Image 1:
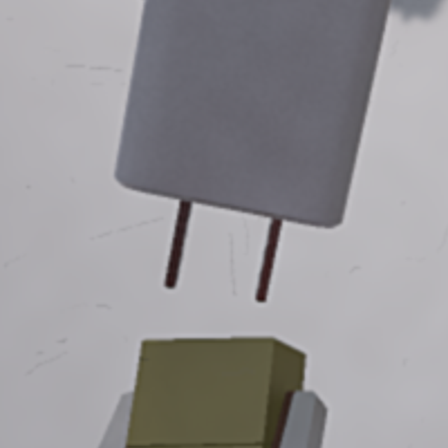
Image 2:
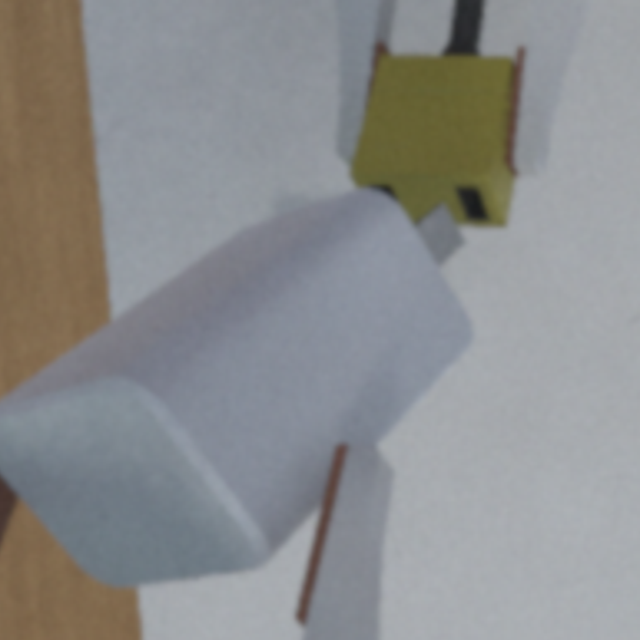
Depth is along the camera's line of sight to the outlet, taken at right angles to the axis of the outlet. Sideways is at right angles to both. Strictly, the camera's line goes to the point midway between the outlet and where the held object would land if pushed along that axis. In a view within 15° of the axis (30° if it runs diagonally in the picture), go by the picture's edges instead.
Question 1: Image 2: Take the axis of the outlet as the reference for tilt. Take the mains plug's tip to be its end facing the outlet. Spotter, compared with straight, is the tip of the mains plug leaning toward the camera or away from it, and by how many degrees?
Away from the camera, 17°
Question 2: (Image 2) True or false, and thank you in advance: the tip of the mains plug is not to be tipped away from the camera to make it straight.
True
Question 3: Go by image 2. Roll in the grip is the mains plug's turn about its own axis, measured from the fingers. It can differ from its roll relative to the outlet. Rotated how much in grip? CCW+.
+25°
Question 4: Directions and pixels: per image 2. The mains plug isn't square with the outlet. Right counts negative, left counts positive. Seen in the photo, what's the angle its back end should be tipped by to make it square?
-24°
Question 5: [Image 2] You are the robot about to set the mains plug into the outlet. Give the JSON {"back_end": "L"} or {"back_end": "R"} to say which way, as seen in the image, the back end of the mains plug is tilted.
{"back_end": "L"}
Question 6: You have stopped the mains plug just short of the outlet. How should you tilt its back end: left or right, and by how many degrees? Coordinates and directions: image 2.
Right, 24°
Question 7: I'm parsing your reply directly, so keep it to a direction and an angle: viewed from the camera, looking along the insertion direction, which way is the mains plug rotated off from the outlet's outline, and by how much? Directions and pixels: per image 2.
counterclockwise 29°
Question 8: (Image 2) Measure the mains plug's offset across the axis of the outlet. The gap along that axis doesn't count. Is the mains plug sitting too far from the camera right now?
No
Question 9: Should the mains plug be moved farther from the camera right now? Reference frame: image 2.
Yes
